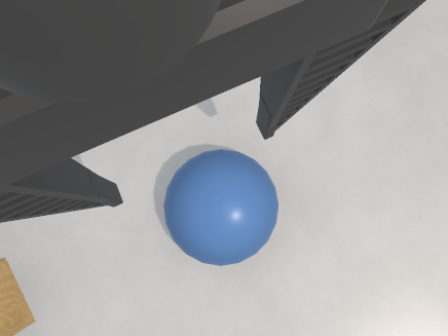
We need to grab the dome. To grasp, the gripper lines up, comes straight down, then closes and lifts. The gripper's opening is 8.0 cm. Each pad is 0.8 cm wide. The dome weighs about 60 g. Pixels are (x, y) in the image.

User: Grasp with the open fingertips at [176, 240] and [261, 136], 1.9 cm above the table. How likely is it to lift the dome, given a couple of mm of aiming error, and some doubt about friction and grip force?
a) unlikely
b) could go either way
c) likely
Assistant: b
